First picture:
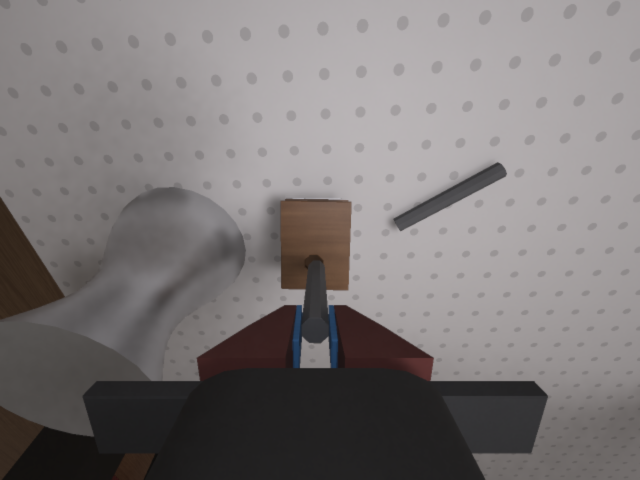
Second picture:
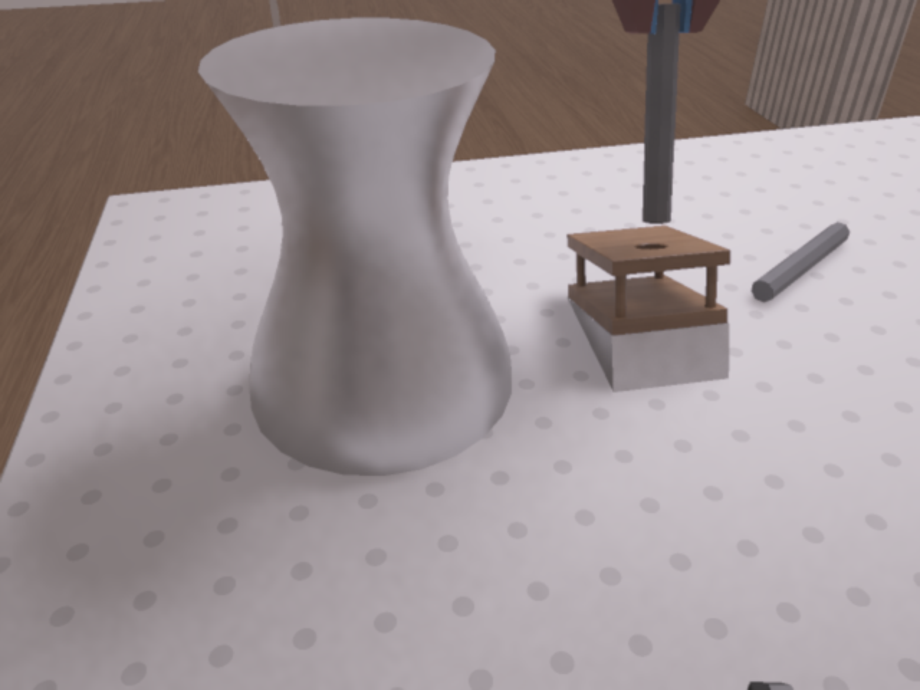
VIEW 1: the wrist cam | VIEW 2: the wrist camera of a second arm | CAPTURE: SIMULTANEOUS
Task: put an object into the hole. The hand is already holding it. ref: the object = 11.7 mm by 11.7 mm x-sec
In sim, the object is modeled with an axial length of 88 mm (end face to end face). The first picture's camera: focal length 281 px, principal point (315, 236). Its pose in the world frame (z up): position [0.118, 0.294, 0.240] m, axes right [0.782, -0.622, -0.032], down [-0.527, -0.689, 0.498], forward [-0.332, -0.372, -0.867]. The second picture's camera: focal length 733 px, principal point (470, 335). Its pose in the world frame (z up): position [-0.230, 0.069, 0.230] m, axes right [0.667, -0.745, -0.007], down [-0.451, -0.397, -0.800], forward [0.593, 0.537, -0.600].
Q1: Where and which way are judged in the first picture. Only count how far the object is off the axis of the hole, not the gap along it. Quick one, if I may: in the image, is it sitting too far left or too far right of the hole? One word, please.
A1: right
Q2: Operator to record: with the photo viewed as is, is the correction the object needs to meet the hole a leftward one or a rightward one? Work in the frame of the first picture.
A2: Leftward
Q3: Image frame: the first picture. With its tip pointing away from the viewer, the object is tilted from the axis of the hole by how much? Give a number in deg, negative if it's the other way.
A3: 0
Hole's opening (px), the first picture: (313, 263)
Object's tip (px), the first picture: (316, 268)
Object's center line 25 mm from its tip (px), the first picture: (316, 279)
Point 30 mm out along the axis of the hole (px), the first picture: (312, 276)
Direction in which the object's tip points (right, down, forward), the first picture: [0.01, -0.19, 0.98]
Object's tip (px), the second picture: (656, 222)
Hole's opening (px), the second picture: (651, 246)
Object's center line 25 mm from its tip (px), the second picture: (658, 164)
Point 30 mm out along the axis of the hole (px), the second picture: (652, 177)
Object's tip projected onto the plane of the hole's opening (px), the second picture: (656, 245)
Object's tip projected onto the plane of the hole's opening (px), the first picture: (316, 264)
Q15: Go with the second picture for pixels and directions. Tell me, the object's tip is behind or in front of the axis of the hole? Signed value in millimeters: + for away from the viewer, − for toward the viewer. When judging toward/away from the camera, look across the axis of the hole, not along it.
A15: 0.8
